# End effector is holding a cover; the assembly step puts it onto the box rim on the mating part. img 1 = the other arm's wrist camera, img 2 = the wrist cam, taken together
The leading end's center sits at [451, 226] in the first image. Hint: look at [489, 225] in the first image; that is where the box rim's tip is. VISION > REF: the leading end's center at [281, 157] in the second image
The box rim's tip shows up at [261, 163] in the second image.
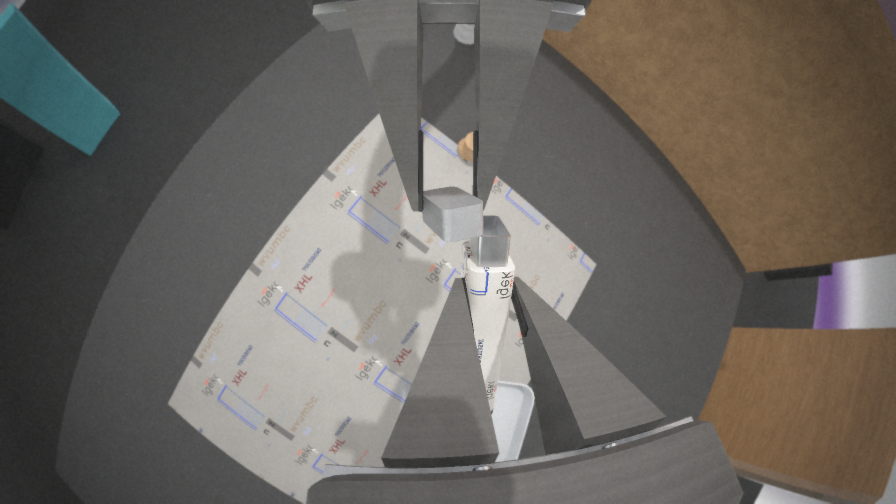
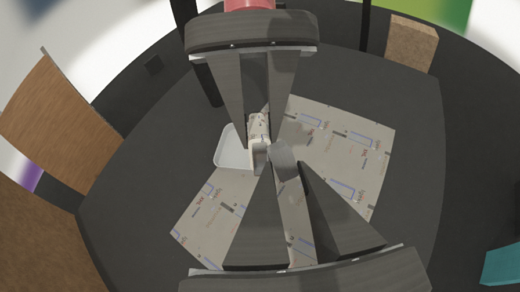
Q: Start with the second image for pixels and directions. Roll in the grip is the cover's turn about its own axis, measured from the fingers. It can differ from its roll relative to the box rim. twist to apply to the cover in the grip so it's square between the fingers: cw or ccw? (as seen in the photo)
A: cw
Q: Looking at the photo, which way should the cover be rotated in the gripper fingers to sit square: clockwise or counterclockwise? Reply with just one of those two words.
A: clockwise
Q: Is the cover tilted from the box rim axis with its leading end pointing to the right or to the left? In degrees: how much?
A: left, 5°
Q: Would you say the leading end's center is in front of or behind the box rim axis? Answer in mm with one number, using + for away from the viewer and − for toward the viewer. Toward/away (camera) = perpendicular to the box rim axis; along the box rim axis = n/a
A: -2.0
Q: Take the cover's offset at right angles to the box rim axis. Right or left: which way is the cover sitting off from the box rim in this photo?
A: right
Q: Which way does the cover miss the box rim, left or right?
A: right
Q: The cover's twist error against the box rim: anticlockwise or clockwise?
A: The twist error is anticlockwise.
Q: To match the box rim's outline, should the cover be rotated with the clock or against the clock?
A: with
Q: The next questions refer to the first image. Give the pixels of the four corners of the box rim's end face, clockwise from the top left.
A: [469, 215], [498, 215], [511, 236], [478, 237]
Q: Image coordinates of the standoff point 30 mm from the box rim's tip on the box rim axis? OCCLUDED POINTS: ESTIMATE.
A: [493, 157]
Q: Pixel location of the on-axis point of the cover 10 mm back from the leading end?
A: [450, 204]
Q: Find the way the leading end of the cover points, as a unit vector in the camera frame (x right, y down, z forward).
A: [0.06, 0.90, 0.44]
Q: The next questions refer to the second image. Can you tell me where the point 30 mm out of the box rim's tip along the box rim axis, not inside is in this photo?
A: [263, 183]
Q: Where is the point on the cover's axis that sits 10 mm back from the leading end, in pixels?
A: [284, 162]
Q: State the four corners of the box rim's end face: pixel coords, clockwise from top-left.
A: [251, 149], [268, 148], [269, 175], [253, 176]
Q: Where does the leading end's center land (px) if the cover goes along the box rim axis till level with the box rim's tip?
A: [281, 156]
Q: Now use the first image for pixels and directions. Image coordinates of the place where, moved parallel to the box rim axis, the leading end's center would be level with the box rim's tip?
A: [451, 229]
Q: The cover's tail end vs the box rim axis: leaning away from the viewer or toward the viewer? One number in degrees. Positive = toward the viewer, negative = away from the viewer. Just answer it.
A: 1
